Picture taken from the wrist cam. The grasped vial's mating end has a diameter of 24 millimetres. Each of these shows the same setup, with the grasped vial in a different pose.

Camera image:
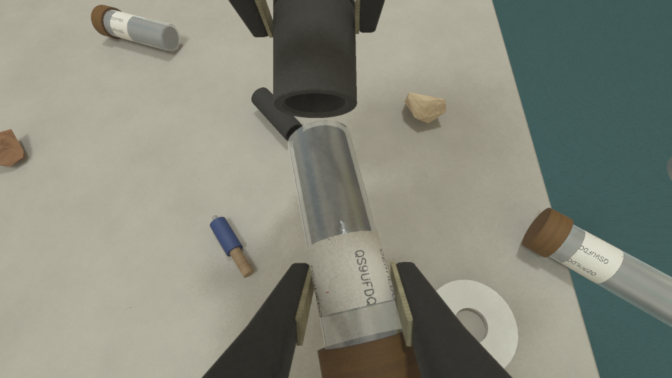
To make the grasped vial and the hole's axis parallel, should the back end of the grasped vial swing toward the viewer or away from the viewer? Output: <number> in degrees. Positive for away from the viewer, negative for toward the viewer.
19
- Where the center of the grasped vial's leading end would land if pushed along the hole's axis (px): (318, 99)
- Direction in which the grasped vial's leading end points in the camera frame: [-0.21, -0.90, 0.38]

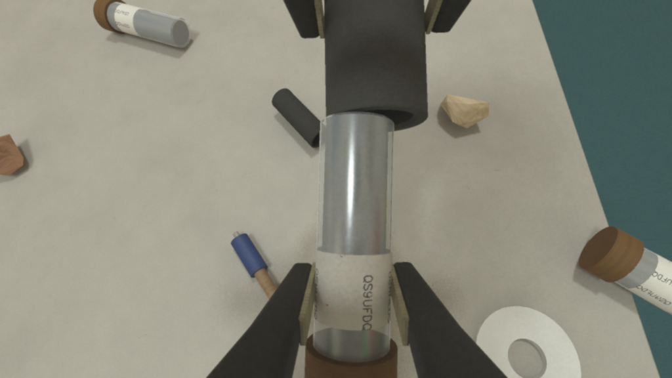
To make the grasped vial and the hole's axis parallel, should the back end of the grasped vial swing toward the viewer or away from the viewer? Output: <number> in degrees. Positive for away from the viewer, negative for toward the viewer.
0
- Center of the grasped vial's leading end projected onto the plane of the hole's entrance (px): (356, 119)
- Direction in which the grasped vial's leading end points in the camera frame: [0.03, -1.00, 0.06]
